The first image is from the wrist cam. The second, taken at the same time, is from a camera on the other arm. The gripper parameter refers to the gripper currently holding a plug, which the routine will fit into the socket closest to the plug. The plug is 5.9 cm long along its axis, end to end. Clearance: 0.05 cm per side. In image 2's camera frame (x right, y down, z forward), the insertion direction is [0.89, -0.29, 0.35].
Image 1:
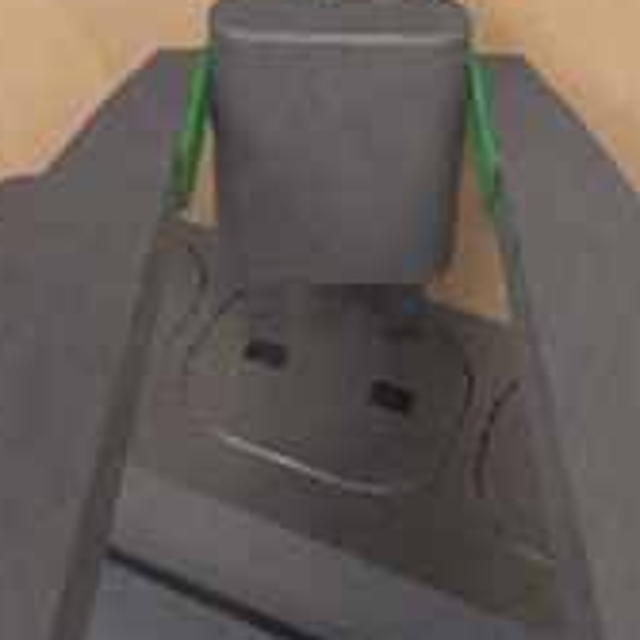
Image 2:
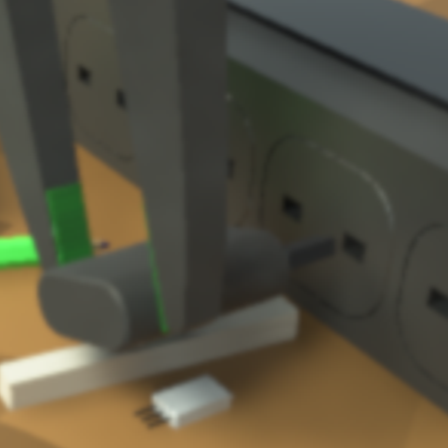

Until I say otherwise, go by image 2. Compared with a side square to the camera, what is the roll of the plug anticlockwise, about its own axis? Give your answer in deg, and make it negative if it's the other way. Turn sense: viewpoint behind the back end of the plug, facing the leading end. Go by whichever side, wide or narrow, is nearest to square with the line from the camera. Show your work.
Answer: Across its leading end, its midline runs from (293, 232) to (295, 249)
Square to the camera, that would run from (292, 232) to (297, 249)
So it's rolled about 16° clockwise
Answer: -16

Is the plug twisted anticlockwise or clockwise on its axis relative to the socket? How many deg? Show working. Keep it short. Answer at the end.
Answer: Across its leading end, its midline runs from (293, 232) to (295, 249)
Matched to the socket, that would run from (295, 233) to (293, 248)
So it's rolled about 21° anticlockwise
Answer: Anticlockwise, 21 degrees

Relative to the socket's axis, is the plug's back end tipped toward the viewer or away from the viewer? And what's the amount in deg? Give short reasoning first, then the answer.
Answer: Leading end at (294, 241)
50 mm back along its center line: (114, 299)
If it were straight, that would be at (108, 297)
The difference has a component of 4.4 px toward the viewer
At about 2.12 px/mm, that's 4.4 / 2.12 = 2.1 mm
Its back end leans asin(2.1 / 50) = 2° that way, so its leading end points away from the viewer
Answer: Toward, 2 degrees

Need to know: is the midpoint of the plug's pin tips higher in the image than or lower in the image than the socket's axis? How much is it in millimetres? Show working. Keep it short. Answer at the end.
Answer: Leading end at (294, 241), socket at (321, 227)
Gap along the axis ≈ 7.7 mm
Pushed straight in, it lands at (321, 233)
Its miss has a component of 5.1 px toward the bottom of the picture
Scale that way ≈ 4.3 px/mm
Offset = 5.1 / 4.3 = 1.2 mm
Answer: Lower, 1.2 mm
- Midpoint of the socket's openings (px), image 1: (328, 374)
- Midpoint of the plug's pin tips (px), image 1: (334, 332)
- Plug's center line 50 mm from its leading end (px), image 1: (339, 66)
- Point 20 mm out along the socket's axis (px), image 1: (335, 280)
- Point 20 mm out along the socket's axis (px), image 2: (251, 248)
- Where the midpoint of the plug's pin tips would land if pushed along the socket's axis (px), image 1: (331, 368)
